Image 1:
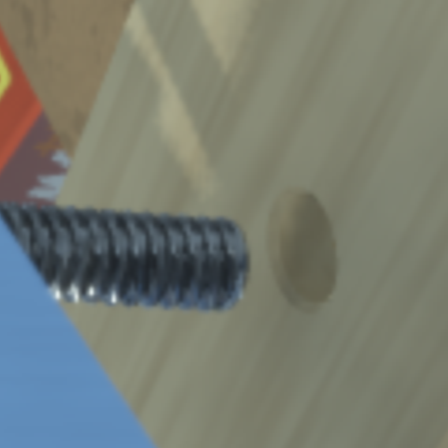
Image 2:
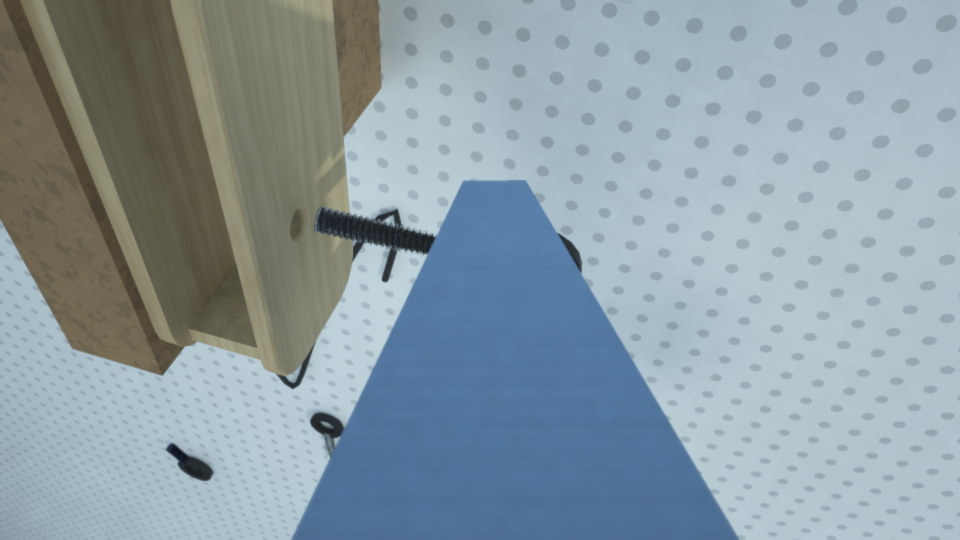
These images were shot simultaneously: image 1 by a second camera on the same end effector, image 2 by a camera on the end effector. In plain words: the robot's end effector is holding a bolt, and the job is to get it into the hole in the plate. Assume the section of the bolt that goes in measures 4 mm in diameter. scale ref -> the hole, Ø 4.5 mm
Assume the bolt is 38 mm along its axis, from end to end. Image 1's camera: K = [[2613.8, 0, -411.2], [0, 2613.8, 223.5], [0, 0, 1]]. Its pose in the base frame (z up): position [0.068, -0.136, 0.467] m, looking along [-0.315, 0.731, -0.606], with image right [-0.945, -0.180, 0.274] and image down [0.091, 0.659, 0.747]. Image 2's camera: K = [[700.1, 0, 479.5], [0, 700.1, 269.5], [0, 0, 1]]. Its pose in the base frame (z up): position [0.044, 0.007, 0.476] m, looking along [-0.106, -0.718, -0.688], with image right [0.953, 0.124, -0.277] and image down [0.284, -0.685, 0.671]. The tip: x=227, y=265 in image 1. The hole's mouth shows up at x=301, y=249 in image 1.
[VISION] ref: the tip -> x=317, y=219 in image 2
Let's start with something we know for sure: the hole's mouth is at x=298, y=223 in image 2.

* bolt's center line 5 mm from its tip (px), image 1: x=116, y=257
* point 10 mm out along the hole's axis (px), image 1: x=79, y=282
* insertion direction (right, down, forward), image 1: [0.95, -0.13, 0.27]
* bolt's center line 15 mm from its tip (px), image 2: x=423, y=243
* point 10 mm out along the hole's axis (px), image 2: x=365, y=240
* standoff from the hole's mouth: 2.7 mm
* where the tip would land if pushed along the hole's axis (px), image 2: x=300, y=214
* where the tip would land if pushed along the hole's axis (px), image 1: x=284, y=257
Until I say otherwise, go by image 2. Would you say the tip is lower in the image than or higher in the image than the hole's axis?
higher
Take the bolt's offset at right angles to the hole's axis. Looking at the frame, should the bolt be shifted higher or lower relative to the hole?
Lower
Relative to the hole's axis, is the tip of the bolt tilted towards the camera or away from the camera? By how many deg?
towards, 11 deg
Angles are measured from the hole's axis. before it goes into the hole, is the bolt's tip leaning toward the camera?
yes
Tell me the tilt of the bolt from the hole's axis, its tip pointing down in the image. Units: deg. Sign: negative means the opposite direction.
1
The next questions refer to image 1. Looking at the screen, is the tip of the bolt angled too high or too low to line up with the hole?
Too low
